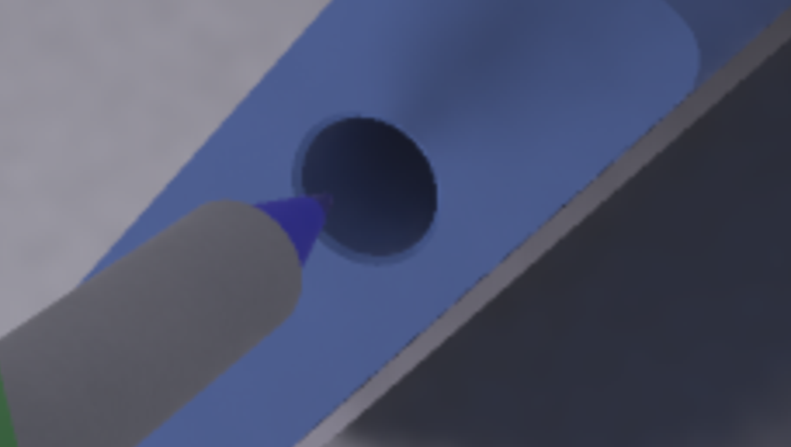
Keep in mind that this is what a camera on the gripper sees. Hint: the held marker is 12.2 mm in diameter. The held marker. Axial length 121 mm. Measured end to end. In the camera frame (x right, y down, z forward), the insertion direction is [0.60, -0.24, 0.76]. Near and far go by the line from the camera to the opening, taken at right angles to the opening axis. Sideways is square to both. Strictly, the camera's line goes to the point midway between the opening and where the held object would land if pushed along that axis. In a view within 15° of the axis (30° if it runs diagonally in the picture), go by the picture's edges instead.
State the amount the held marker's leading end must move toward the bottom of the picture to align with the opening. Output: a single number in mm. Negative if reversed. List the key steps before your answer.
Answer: Leading end at [327, 199], opening at [364, 189]
Gap along the axis ≈ 7.3 mm
Pushed straight in, it lands at [360, 177]
Its miss has a component of 12.1 px toward the top of the picture
Scale that way ≈ 10.37 px/mm
Offset = 12.1 / 10.37 = 1.2 mm
Final answer: 1.2
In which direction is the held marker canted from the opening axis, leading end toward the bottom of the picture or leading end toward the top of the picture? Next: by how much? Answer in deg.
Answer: 2° up
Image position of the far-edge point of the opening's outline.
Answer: [313, 223]
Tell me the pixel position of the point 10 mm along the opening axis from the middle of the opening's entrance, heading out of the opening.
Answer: [318, 219]
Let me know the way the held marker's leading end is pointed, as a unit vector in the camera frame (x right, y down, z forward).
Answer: [0.58, -0.26, 0.78]
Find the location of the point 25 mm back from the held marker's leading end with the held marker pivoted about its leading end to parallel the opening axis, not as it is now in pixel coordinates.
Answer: [194, 286]
